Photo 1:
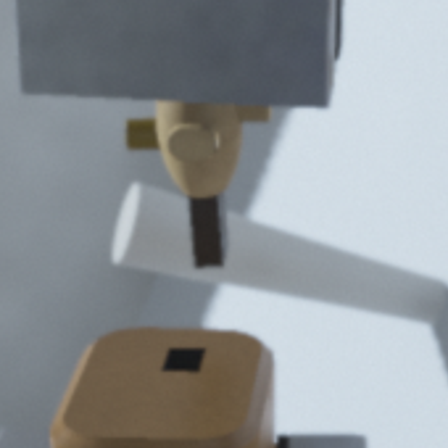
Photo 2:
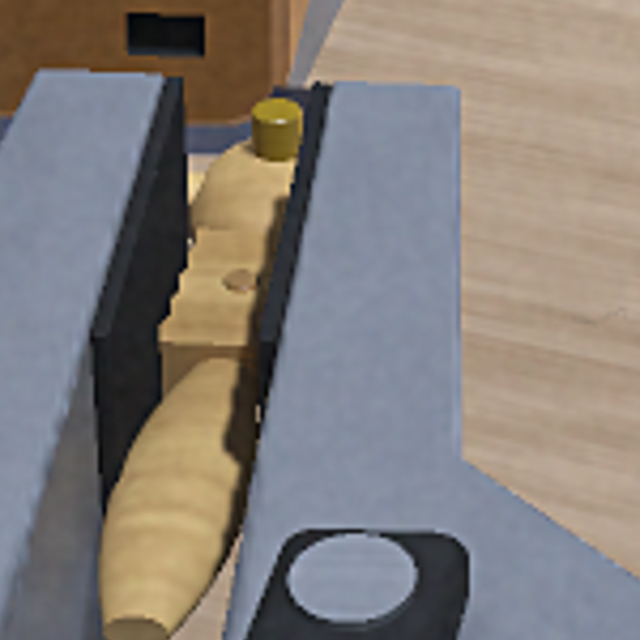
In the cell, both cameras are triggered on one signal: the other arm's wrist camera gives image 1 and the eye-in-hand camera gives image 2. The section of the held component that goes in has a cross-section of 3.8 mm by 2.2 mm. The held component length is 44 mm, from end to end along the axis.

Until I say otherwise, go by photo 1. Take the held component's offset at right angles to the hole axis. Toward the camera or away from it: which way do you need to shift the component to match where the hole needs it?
Toward
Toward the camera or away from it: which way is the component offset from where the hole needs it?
Away
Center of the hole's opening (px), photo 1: x=184, y=359
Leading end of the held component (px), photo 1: x=211, y=258
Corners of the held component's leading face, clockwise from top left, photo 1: x=200, y=249, x=229, y=249, x=223, y=268, x=194, y=268
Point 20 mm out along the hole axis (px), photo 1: x=175, y=96
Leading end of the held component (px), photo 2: x=310, y=105
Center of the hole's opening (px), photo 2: x=165, y=35
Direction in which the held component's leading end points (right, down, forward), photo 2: [-0.01, -0.41, 0.91]
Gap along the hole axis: 4.7 mm
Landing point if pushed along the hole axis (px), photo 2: x=321, y=60
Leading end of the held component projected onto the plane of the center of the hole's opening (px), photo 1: x=213, y=314
